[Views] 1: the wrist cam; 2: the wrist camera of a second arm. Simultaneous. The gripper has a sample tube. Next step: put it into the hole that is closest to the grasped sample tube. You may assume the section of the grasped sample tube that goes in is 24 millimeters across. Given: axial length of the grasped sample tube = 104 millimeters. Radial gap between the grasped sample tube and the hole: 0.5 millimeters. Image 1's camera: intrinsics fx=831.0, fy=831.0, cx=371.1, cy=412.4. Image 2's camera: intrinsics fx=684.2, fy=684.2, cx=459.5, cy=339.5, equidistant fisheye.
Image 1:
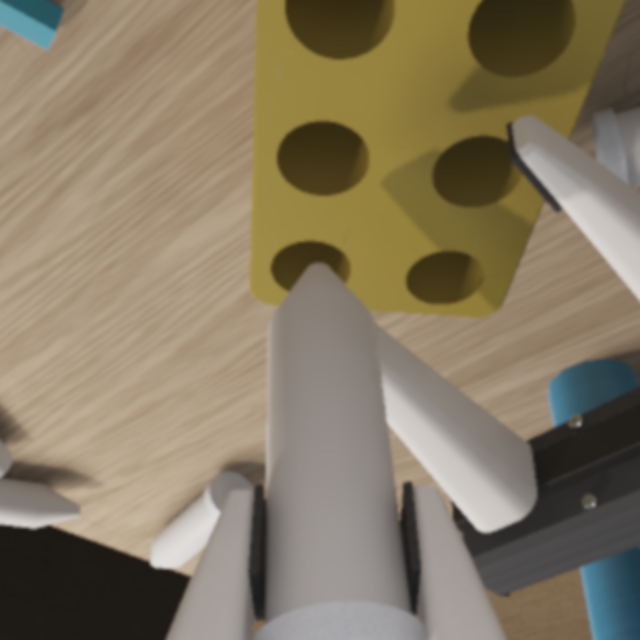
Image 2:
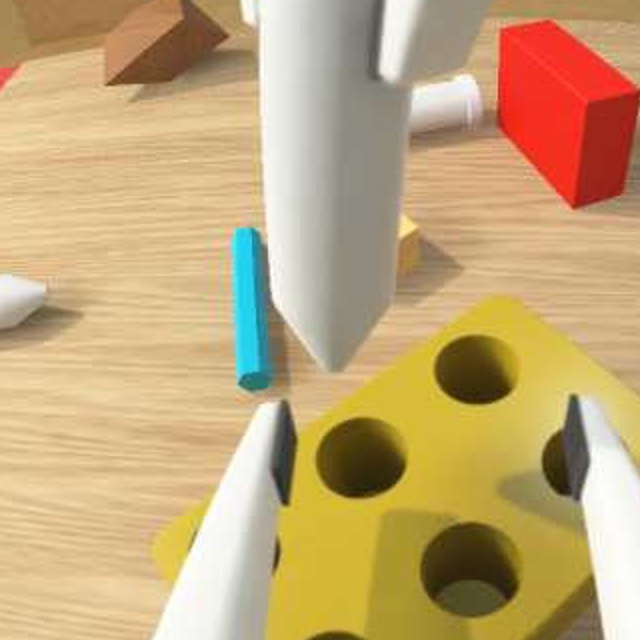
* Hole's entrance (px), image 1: [323, 160]
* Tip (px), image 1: [318, 272]
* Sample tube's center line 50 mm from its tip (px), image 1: [327, 427]
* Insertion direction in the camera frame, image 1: [-0.04, -0.83, 0.55]
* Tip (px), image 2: [333, 362]
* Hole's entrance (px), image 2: [361, 456]
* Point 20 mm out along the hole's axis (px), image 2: [350, 416]
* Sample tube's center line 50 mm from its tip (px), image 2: [334, 162]
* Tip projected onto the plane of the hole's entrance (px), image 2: [357, 453]
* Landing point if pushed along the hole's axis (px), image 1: [318, 160]
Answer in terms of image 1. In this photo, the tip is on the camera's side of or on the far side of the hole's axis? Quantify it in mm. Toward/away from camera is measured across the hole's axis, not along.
Far side, 0.1 mm
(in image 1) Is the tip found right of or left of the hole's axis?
Left
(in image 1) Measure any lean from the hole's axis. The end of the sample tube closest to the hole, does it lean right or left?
It leans left.
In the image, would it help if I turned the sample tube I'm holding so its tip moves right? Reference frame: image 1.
Yes
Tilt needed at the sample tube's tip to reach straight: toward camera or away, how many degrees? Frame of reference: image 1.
Toward, 10°
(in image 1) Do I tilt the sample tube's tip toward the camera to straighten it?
Yes.
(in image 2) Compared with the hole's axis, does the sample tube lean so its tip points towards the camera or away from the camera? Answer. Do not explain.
Towards
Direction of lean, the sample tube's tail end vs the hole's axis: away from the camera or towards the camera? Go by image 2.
Away
